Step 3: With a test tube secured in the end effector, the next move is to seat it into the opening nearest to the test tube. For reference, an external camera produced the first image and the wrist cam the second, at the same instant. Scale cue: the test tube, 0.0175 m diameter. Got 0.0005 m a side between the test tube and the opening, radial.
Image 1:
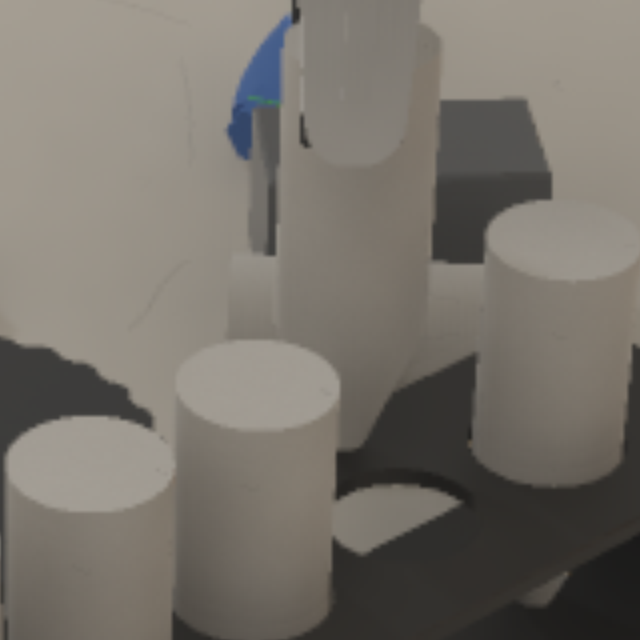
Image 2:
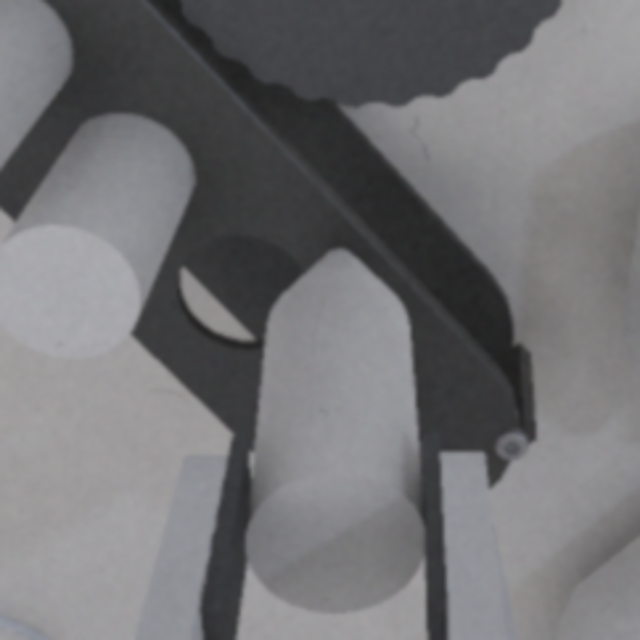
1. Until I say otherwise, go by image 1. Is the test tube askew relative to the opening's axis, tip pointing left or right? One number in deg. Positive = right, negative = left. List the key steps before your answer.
Tip at [345, 440]
30 mm back along its center line: [355, 206]
If it were straight, that would be at [356, 218]
The difference has a component of 1.5 px left
At about 8.97 px/mm, that's 1.5 / 8.97 = 0.2 mm
Its back end leans asin(0.2 / 30) = 0° that way
=> 0

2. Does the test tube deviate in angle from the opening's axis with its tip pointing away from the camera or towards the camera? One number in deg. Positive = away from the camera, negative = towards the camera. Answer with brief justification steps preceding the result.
If it were straight, the test tube would be seen about 56° from end-on
It's seen about 61° from end-on
Its back end leans 61 - 56 = 5° away from the camera, so its tip points towards the camera
=> -5

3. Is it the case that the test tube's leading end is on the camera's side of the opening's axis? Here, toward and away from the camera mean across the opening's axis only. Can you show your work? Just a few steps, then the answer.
Image 1: tip at [345, 440], opening at [402, 514]
Image 2: tip at [339, 263], opening at [243, 293]
Let g be the gap along the axis, d the offset away from image 1's camera, and s the offset to the right in image 1
s ≈ -7.0 mm
In image 1 it looks 8.2 mm out along the axis: 0.81 g + 0.58 d + 0.01 s = 8.2
In image 2 it looks 11.0 mm across the axis (right is positive): 0.98 d + 0.21 s = 11.0
Solving: g = 1.1 mm, d = 12.7 mm
=> no
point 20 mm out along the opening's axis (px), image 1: [411, 367]
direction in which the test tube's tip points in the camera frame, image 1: [-0.01, 0.87, 0.49]
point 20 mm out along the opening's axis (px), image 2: [215, 386]
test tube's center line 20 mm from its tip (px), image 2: [338, 354]
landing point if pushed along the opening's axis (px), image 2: [339, 259]
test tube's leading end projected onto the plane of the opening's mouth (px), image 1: [344, 447]

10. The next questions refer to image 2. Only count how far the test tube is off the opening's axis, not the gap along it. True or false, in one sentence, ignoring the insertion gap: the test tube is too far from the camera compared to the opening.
False, it is not too far from the camera.

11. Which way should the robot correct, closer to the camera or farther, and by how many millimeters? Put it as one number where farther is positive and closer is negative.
+8.9 mm
